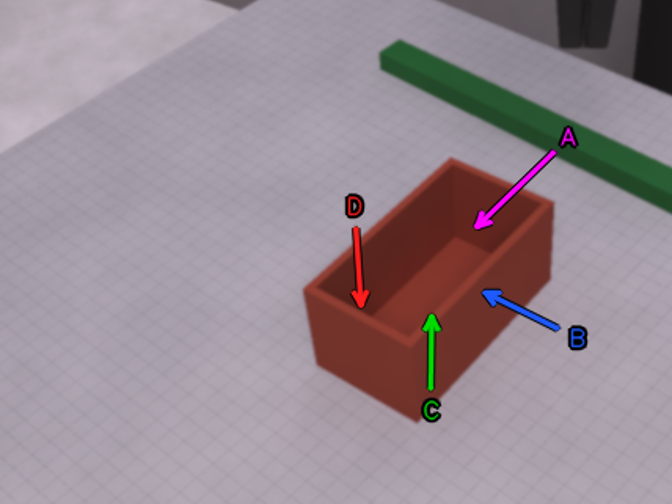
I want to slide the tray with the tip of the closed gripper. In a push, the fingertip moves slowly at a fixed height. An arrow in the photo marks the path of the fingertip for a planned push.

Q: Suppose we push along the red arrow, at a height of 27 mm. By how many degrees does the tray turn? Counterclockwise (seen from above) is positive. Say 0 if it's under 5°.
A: 23
